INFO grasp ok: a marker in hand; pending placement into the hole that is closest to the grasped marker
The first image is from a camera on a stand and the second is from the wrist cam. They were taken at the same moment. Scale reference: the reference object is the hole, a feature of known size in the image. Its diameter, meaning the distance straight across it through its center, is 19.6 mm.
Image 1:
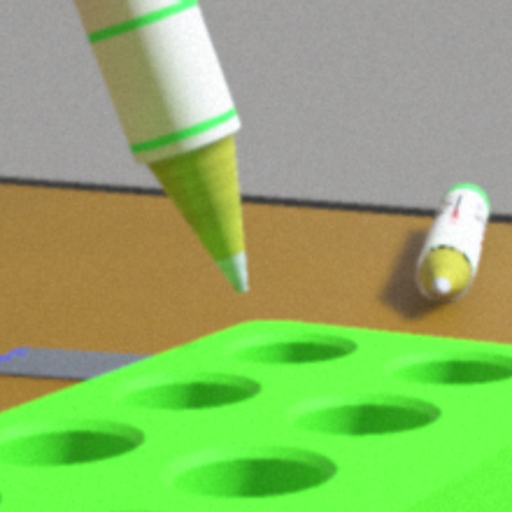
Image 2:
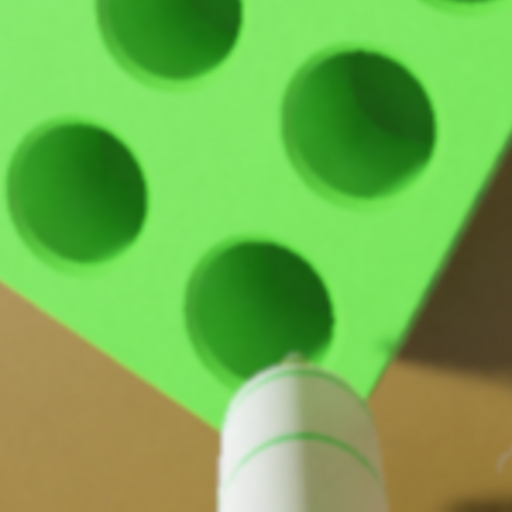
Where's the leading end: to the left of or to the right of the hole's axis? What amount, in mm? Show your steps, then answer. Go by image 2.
Leading end at [296, 360], hole at [261, 317]
Gap along the axis ≈ 9.0 mm
Pushed straight in, it lands at [315, 334]
Its miss has a component of 54.4 px right
Scale that way ≈ 7.33 px/mm
Offset = 54.4 / 7.33 = 7.4 mm
So: 7.4 mm right
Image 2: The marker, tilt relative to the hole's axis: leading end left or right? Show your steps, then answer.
Leading end at [296, 360]
30 mm back along its center line: [301, 462]
If it were straight, that would be at [217, 463]
The difference has a component of 80.6 px right
At about 8.79 px/mm, that's 80.6 / 8.79 = 9.2 mm
Its tail end leans asin(9.2 / 30) = 18° that way, so its leading end points left
So: Left
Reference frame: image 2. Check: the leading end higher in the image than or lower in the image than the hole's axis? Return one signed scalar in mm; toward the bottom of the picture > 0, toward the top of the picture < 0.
1.4
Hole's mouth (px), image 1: [289, 347]
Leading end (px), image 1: [242, 291]
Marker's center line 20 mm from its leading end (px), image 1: [197, 171]
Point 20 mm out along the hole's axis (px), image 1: [285, 223]
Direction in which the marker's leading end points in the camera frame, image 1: [0.32, 0.88, 0.35]
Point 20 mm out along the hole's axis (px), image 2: [211, 375]
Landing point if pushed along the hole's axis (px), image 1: [244, 346]
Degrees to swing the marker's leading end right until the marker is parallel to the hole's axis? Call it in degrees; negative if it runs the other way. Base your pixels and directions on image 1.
-18
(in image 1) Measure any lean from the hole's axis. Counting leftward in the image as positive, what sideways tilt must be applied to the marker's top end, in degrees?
-18°
